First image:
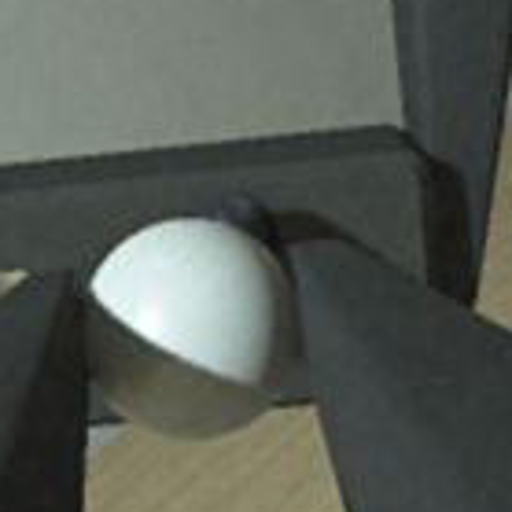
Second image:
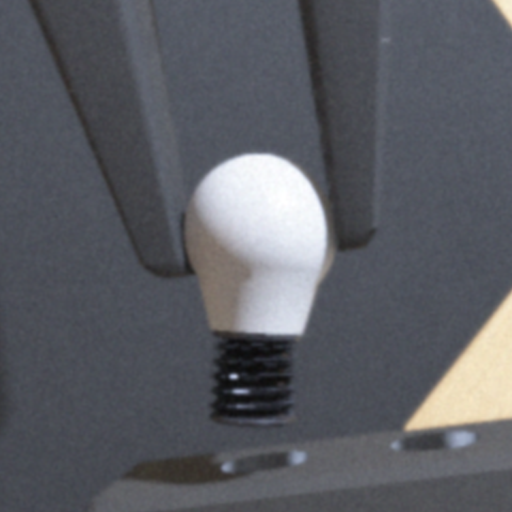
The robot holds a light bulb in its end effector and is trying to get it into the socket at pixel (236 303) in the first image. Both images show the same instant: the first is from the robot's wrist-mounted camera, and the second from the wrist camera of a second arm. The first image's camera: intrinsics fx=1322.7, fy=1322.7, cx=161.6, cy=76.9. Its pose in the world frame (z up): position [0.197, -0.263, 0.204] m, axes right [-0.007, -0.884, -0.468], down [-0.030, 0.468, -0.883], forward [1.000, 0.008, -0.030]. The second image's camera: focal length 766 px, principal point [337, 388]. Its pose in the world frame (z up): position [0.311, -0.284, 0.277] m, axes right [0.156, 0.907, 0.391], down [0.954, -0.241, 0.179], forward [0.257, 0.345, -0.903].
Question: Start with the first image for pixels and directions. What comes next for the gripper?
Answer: Swing the light bulb's back end 10 degrees to the right, pivoting on its leading end. Shift the light bulb 10.1 mm further from the camera. Then guide it straight in.
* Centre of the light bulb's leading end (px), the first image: [229, 240]
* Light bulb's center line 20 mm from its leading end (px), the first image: [199, 309]
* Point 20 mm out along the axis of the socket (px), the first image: [244, 373]
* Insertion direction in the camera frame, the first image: [0.02, -0.18, 0.98]
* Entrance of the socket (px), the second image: [265, 461]
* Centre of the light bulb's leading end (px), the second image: [252, 420]
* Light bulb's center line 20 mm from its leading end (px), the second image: [259, 270]
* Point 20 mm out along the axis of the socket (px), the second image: [248, 327]
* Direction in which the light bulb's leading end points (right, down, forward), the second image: [-0.06, 0.99, 0.10]
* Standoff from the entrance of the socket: 7.7 mm
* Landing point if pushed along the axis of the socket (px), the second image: [259, 476]
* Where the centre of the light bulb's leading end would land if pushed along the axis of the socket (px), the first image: [227, 219]
